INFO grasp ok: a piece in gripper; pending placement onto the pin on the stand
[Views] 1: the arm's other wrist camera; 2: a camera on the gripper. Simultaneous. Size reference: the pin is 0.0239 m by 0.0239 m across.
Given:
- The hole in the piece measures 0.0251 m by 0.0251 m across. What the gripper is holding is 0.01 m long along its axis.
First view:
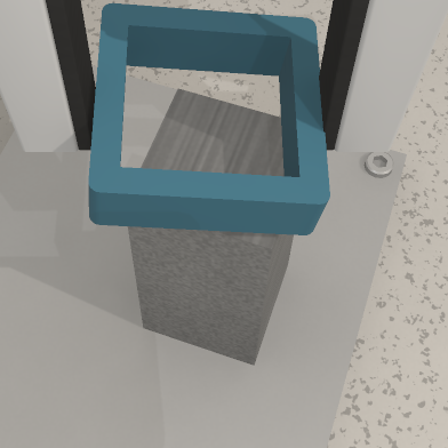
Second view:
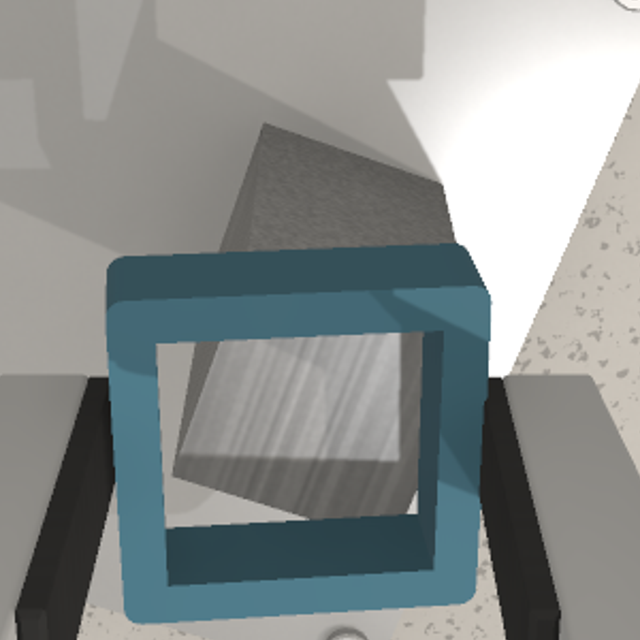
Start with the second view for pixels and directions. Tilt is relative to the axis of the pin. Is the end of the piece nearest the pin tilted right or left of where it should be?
left
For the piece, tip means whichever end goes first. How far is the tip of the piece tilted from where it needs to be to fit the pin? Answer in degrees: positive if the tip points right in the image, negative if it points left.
-6°
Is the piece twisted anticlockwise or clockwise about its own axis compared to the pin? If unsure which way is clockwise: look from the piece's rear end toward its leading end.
anticlockwise
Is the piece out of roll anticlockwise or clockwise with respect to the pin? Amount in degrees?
anticlockwise, 20°
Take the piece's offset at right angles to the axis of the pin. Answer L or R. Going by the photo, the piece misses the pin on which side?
L
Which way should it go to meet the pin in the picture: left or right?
Right
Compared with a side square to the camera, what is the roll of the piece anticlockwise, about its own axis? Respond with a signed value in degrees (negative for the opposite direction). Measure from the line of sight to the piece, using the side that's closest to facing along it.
-9
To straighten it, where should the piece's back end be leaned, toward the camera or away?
It should be leaned toward the camera.
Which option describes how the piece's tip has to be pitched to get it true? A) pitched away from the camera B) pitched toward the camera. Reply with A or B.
A
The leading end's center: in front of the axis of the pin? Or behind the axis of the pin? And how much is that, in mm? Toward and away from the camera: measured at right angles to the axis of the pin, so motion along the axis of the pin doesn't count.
in front, 2 mm
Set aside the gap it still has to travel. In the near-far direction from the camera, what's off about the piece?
It's too near the camera.
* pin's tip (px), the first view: (222, 163)
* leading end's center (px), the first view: (203, 135)
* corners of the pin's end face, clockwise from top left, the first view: (177, 88), (314, 126), (271, 249), (124, 203)
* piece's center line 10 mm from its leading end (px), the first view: (210, 98)
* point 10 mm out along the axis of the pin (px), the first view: (223, 127)
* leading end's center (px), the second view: (291, 409)
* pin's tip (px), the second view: (322, 411)
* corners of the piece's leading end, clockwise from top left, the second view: (105, 255), (470, 241), (455, 546), (125, 565)
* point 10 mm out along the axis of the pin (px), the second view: (323, 459)
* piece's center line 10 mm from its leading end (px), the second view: (301, 462)
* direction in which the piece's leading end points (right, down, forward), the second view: [-0.11, -0.45, 0.89]
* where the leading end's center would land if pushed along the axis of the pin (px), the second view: (292, 389)
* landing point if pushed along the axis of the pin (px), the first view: (203, 151)
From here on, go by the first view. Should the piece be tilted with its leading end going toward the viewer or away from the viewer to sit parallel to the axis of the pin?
toward
